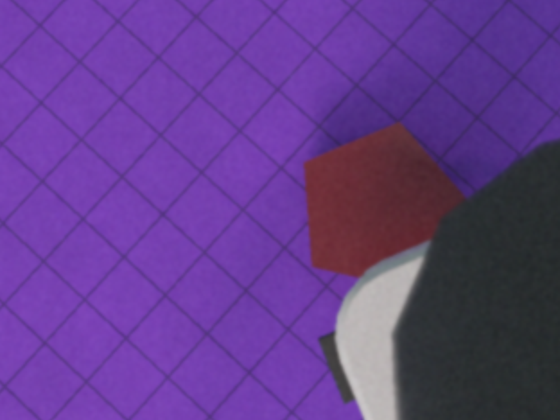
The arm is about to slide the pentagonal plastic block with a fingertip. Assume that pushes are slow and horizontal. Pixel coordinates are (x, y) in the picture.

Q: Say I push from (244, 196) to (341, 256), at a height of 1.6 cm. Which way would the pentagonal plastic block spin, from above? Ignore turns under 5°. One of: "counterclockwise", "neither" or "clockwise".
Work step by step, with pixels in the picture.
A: In the picture, it goes mostly right.
The center of mass is at (380, 209).
The push's line passes below the center of mass.
Pushing right, below the center of mass, turns it counterclockwise.
Answer: counterclockwise
